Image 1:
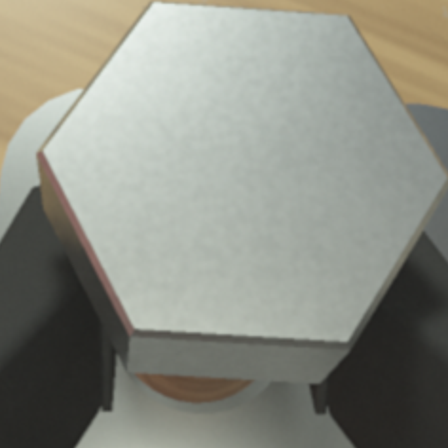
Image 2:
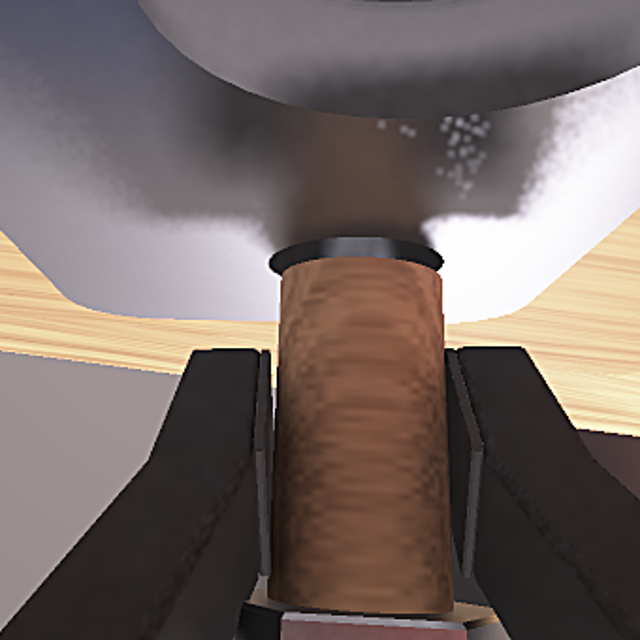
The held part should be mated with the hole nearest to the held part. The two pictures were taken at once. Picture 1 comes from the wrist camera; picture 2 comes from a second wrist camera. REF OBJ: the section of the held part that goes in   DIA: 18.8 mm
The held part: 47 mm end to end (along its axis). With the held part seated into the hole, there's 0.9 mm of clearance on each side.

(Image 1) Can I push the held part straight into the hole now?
Yes. It's lined up and straight, so slide it straight in.
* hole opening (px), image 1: (201, 326)
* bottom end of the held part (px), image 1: (196, 322)
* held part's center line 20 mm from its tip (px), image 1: (212, 270)
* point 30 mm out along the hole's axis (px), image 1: (219, 243)
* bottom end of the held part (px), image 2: (360, 280)
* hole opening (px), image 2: (355, 264)
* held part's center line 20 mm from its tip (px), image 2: (359, 459)
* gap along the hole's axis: 2 mm
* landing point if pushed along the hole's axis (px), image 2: (360, 264)
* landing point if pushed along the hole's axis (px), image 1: (195, 326)
